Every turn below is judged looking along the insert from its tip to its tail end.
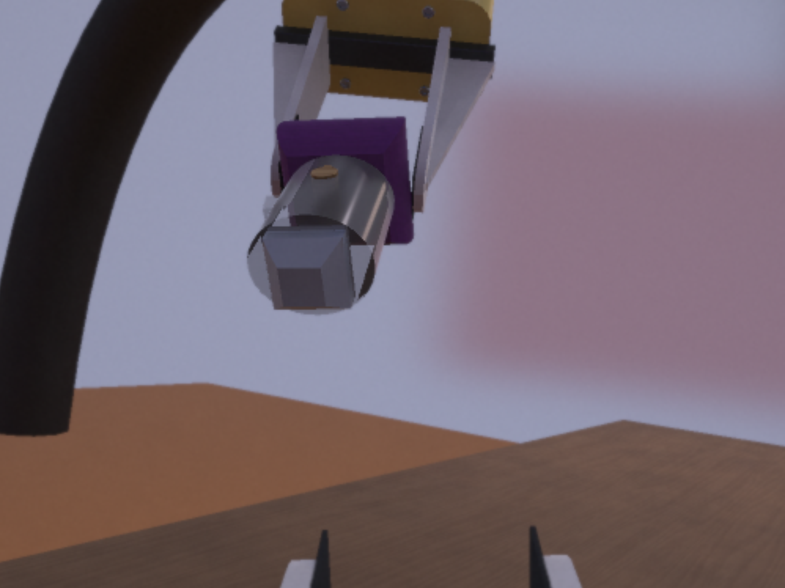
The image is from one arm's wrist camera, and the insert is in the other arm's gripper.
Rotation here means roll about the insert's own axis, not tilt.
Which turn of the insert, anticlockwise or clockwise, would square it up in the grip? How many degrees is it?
clockwise, 8°
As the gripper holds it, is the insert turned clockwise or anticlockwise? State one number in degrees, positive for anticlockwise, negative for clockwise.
+8
